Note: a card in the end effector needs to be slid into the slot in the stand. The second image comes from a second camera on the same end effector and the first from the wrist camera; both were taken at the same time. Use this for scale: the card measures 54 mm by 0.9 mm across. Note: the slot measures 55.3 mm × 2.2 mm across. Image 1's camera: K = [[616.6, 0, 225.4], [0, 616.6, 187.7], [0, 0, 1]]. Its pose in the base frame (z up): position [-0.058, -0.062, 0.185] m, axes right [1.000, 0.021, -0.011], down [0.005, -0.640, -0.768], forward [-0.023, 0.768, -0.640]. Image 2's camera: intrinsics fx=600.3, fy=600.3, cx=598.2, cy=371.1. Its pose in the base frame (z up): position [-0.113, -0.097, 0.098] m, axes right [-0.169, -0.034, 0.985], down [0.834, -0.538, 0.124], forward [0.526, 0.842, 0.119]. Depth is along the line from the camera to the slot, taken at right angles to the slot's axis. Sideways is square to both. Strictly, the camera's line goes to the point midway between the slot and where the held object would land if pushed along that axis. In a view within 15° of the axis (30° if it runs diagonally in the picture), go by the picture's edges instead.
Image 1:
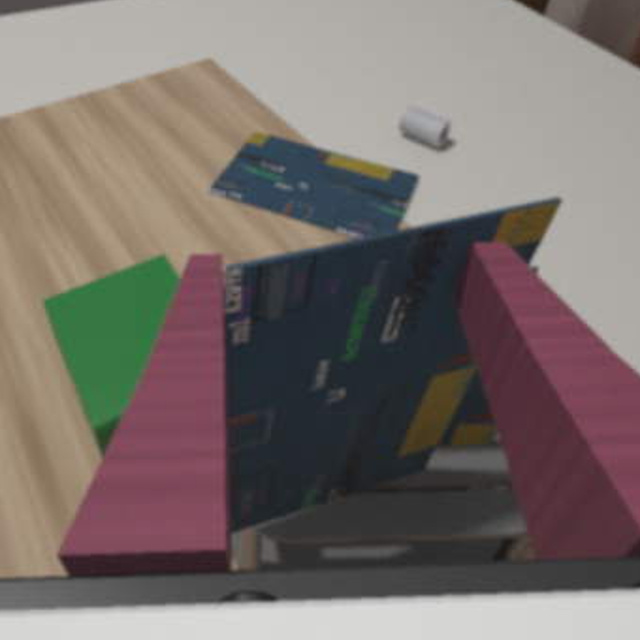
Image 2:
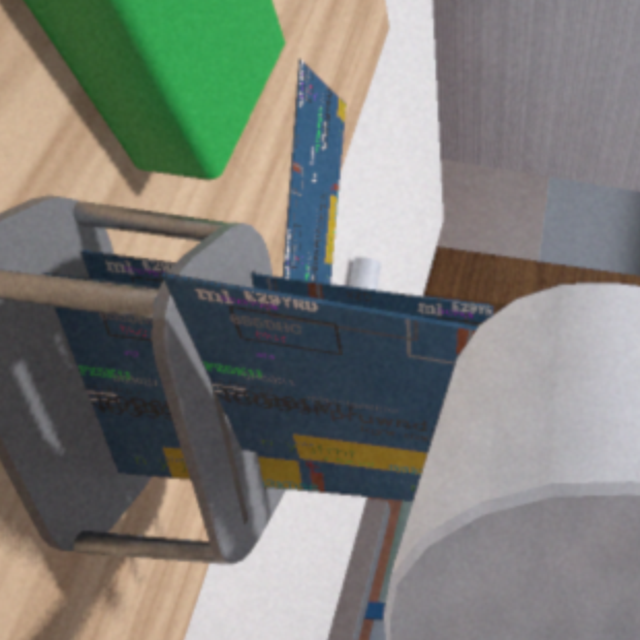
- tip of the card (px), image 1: (321,502)
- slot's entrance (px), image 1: (394,488)
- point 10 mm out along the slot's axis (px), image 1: (401,467)
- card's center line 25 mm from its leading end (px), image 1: (339,447)
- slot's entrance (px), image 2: (225,434)
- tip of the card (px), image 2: (209,377)
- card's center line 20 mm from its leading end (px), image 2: (319,393)
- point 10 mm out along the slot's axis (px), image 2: (275,439)
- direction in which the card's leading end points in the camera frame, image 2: [-0.97, -0.16, -0.15]
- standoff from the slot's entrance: 1.6 mm
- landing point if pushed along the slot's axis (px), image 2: (200,376)
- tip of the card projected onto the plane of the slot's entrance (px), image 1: (321,505)
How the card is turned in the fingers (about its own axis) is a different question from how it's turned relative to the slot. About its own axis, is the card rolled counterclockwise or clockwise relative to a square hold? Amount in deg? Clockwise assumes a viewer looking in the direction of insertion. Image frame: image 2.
17° counterclockwise
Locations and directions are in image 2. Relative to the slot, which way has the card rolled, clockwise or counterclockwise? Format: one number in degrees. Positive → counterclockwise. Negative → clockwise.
17
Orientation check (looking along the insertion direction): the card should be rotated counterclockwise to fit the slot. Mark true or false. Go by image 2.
False
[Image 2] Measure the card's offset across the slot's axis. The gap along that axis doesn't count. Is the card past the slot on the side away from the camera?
No
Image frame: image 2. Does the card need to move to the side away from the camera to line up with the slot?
Yes
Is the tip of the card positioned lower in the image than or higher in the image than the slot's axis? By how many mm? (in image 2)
11.0 mm higher
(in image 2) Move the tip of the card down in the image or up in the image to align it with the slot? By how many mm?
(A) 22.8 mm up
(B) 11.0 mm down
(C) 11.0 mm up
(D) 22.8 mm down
B
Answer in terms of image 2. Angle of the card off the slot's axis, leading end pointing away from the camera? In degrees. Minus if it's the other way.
-2
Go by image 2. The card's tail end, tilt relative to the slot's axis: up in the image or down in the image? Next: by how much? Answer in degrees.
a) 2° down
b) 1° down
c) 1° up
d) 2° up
a
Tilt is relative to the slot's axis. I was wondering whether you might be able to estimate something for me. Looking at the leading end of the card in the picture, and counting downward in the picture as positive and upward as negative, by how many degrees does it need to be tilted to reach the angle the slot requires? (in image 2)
+2°
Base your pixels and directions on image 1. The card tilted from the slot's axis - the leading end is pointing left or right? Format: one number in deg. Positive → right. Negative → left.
-3
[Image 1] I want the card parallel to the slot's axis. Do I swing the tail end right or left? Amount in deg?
3° left
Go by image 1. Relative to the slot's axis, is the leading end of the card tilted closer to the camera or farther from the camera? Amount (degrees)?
2° closer
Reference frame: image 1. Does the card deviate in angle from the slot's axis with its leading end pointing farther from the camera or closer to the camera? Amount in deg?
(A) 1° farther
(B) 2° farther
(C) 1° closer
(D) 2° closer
D
